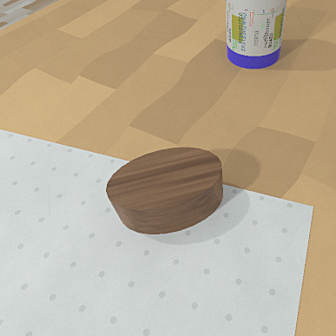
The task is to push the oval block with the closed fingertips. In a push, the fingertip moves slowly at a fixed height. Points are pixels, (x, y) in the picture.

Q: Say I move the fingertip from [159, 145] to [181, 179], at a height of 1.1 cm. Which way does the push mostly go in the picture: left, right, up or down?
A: down

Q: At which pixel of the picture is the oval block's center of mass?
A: [169, 190]

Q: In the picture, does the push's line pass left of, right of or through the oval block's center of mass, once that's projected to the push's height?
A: Right of it

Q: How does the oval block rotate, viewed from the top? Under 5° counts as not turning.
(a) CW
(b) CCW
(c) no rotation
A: a
